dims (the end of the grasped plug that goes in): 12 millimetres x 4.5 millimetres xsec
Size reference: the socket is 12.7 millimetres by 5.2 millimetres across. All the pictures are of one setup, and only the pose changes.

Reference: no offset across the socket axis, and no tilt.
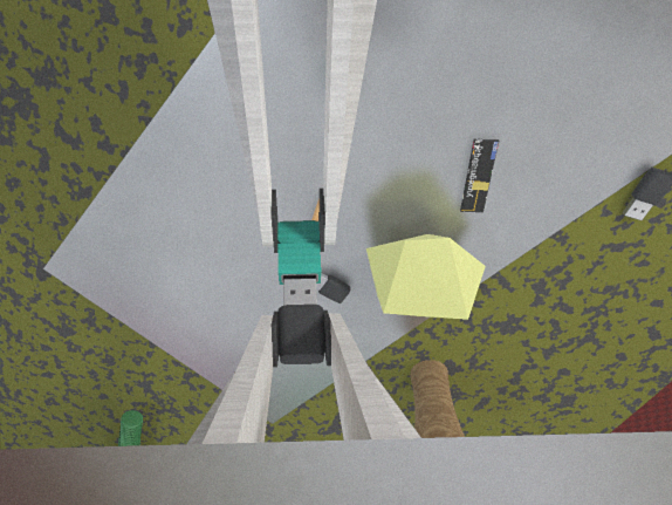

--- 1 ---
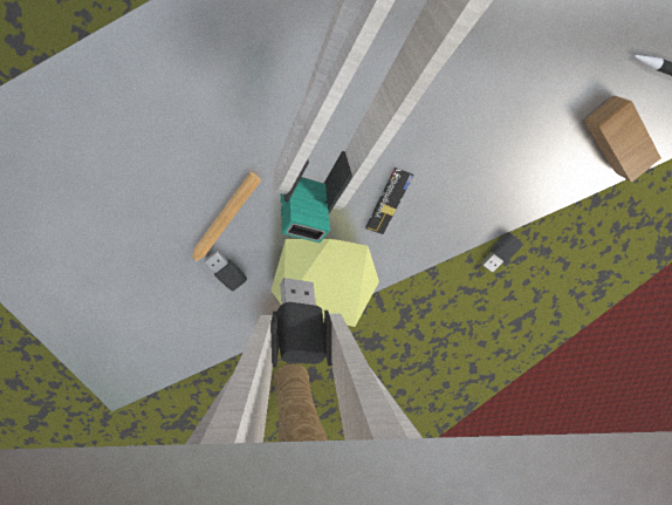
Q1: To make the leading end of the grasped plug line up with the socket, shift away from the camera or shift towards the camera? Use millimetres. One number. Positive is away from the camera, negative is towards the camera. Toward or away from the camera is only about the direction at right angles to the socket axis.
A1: -10.9
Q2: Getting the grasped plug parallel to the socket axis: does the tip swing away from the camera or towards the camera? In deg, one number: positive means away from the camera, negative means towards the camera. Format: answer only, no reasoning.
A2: -2
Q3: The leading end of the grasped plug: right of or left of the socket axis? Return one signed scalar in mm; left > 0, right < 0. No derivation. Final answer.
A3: 4.7
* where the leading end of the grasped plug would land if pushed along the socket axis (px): (294, 250)

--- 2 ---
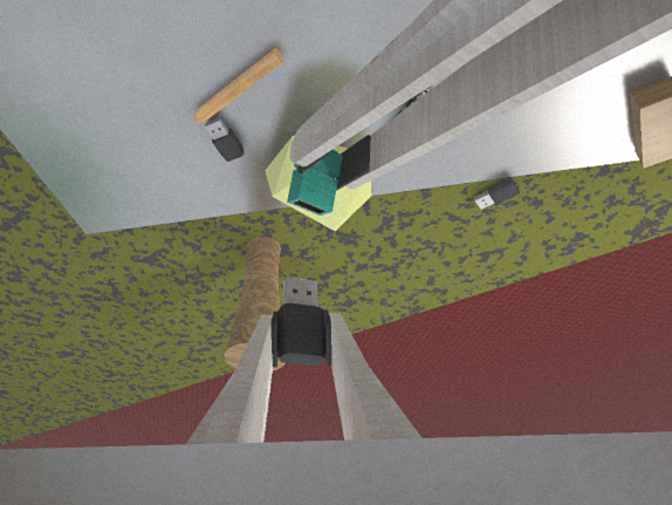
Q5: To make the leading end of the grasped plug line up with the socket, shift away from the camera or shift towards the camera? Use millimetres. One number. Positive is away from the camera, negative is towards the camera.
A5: 0.5
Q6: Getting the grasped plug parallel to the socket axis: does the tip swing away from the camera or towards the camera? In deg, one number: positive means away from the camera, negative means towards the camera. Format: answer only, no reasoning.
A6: -20
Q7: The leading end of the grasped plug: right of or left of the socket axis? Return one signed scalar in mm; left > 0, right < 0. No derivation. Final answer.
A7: -1.5
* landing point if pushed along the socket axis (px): (313, 207)

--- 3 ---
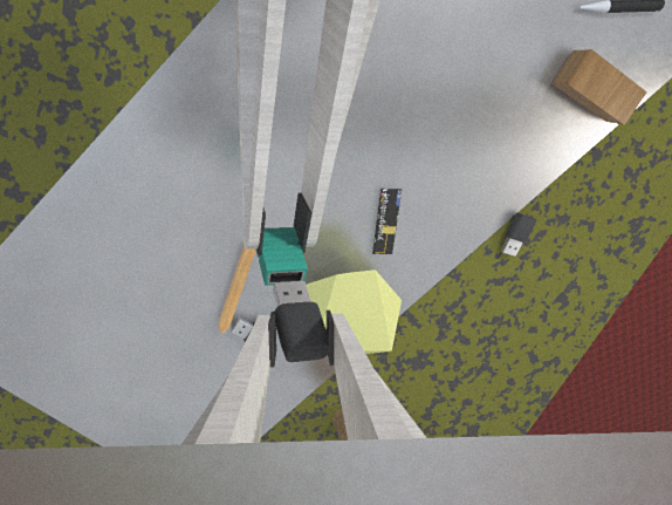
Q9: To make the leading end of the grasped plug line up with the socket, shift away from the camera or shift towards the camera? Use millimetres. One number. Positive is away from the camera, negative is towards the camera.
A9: 0.0
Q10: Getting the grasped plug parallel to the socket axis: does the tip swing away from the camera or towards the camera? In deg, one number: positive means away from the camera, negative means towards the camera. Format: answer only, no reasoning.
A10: 0
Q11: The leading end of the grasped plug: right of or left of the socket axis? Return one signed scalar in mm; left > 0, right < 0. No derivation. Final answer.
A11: -0.1
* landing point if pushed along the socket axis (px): (286, 277)

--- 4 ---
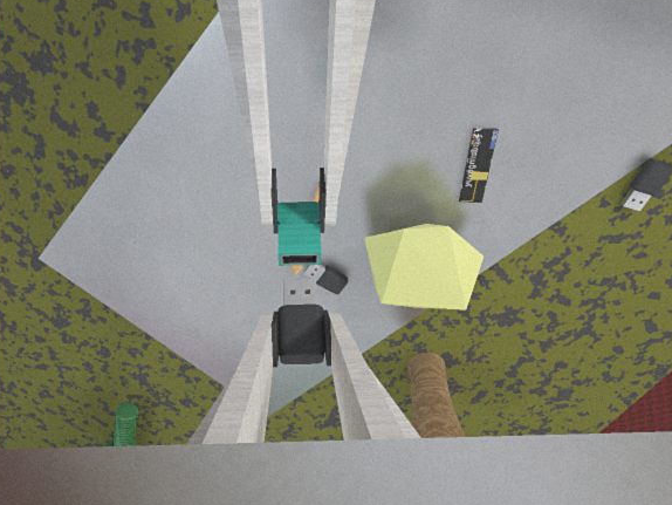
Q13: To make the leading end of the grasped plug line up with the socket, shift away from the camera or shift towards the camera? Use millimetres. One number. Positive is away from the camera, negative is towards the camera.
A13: -5.1
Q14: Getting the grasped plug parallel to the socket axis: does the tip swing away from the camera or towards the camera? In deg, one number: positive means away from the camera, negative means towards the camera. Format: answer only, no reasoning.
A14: 0
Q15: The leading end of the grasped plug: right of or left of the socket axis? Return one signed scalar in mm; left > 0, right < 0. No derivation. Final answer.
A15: 0.1
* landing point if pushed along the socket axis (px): (299, 266)

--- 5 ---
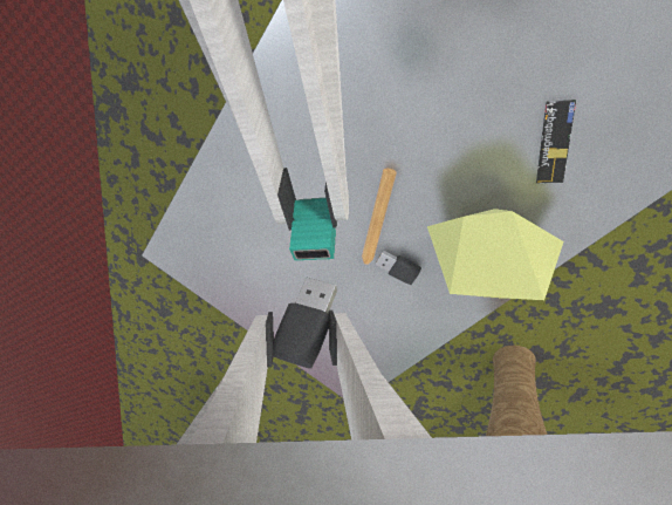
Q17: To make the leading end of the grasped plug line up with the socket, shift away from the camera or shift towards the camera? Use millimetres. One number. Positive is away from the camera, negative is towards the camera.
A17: 2.0
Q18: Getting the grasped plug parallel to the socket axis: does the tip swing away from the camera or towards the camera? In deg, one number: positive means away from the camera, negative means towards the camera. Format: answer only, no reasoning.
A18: 5
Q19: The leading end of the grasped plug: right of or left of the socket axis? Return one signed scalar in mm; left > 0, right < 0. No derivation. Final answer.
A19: -4.7
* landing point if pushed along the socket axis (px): (324, 252)
